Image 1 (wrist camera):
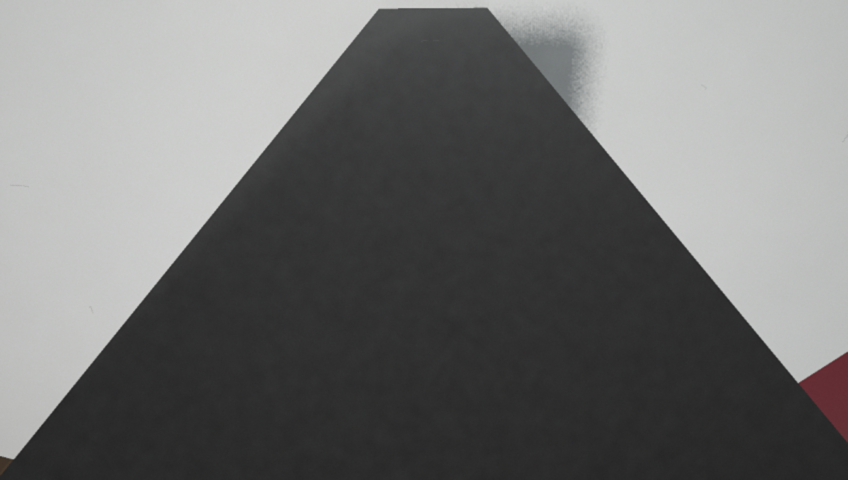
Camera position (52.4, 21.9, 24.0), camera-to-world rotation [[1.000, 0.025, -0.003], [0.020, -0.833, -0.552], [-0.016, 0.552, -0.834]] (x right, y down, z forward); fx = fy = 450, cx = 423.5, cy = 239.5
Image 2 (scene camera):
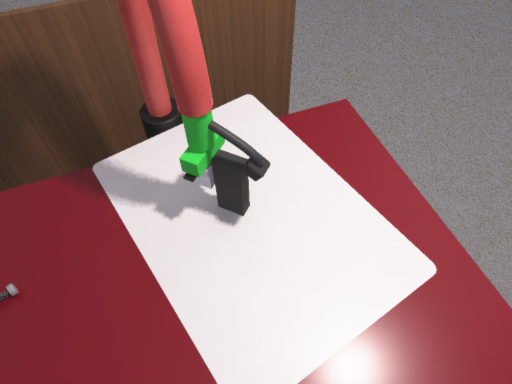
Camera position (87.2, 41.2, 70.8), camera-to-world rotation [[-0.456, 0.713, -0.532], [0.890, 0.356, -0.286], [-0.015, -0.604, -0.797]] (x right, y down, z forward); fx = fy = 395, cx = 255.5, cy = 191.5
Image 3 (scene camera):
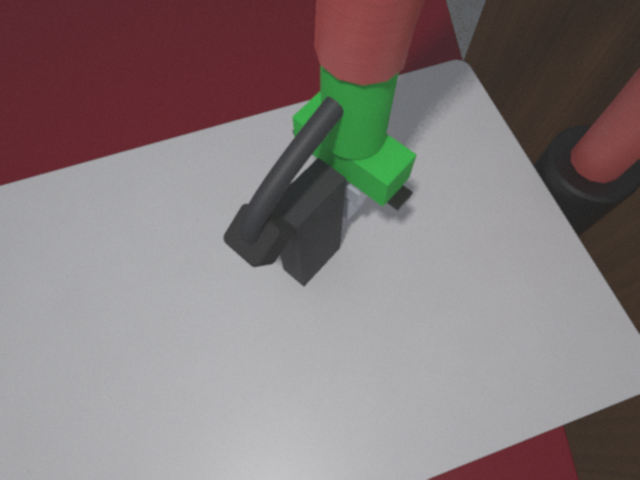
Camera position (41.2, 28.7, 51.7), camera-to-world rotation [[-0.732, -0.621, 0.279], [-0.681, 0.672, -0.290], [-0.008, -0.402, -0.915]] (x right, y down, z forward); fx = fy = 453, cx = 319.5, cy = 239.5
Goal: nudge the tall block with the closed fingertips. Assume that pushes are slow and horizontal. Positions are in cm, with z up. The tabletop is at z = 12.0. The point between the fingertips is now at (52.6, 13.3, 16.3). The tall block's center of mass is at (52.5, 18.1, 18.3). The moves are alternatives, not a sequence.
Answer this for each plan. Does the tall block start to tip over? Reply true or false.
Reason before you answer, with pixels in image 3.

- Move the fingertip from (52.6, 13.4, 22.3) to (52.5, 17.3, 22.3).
Center of mass: (310, 230)
Path: (349, 167) to (316, 200)
The push is 10.3 cm up, and the edge of the base is 2.6 cm past the center of mass.
Tipping takes table friction over about 0.3, and most tables have more.
Answer: true

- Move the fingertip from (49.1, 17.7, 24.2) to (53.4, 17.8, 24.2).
Center of mass: (310, 230)
Path: (347, 221) to (300, 184)
The push is 12.2 cm up, and the edge of the base is 1.3 cm past the center of mass.
Tipping takes table friction over about 0.1, and most tables have more.
Answer: true
